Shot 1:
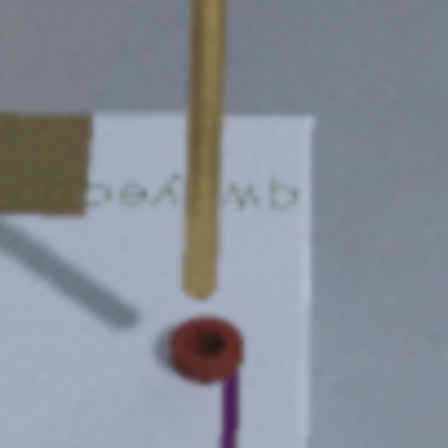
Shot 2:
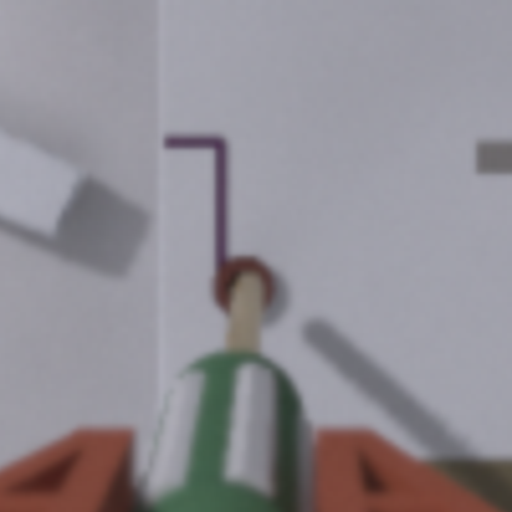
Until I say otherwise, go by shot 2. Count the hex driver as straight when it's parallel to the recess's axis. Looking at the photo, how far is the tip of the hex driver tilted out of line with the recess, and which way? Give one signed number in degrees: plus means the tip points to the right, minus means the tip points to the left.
2°

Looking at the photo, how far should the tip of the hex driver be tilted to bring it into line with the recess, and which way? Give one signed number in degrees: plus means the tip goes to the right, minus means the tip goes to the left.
-2°

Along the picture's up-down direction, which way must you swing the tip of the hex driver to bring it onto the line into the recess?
Downward

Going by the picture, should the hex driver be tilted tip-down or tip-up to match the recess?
tip-down
